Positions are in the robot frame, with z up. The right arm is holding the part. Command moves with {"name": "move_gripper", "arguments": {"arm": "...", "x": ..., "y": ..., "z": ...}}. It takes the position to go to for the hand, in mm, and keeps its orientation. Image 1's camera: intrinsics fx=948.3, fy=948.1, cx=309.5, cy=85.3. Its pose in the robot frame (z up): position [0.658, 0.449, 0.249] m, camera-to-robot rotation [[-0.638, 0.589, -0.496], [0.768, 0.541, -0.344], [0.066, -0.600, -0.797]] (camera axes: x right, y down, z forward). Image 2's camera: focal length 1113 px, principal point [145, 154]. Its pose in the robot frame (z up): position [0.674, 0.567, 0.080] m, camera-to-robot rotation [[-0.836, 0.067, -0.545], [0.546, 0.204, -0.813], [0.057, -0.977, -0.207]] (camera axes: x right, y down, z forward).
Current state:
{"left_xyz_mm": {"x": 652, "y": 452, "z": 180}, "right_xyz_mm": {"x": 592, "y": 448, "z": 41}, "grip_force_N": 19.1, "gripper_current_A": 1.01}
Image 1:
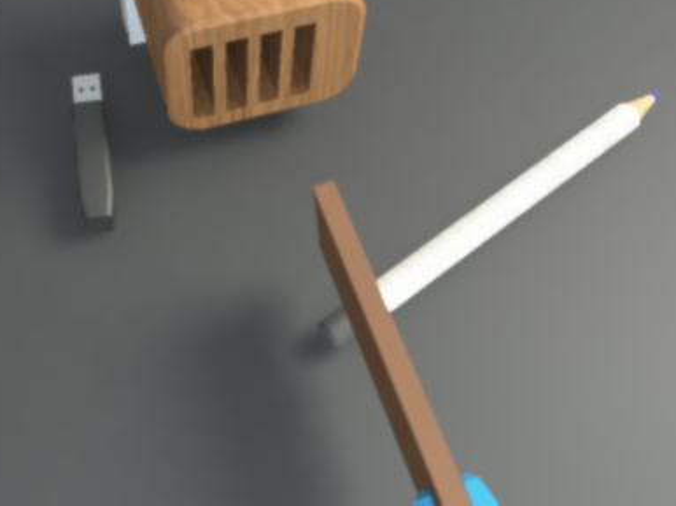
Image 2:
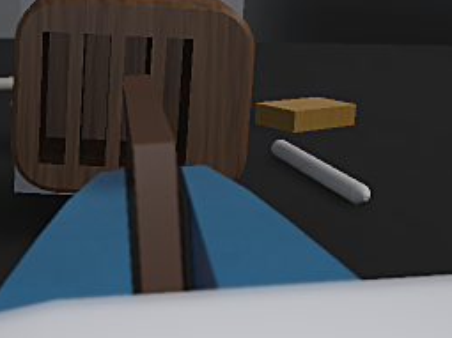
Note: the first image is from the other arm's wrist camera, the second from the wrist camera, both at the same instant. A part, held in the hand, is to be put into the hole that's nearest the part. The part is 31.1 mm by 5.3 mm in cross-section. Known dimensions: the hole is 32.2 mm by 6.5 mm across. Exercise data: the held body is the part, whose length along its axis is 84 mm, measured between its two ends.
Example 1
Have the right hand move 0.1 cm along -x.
{"name": "move_gripper", "arguments": {"arm": "right", "x": 591, "y": 448, "z": 41}}
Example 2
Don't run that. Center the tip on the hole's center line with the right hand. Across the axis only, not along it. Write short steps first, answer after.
Now at {"x": 592, "y": 448, "z": 41}
Move by {"x": 0, "y": 0, "z": 2}
x: 592 + 0 = 592
y: 448 + 0 = 448
z: 41 + 2 = 43
Answer: {"name": "move_gripper", "arguments": {"arm": "right", "x": 592, "y": 448, "z": 43}}
